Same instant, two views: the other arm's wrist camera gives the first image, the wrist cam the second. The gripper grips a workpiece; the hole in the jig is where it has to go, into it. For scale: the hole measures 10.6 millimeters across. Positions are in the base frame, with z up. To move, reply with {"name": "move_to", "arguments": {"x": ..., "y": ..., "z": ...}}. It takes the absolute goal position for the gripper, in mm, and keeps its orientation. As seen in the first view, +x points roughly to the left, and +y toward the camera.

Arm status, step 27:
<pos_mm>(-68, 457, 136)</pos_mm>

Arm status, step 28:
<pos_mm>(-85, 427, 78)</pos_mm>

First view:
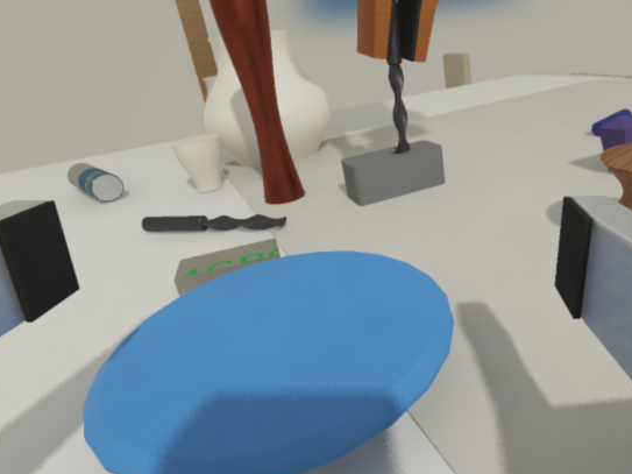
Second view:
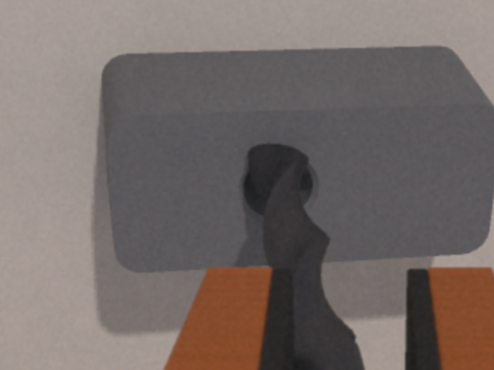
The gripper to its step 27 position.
{"name": "move_to", "arguments": {"x": -68, "y": 457, "z": 136}}
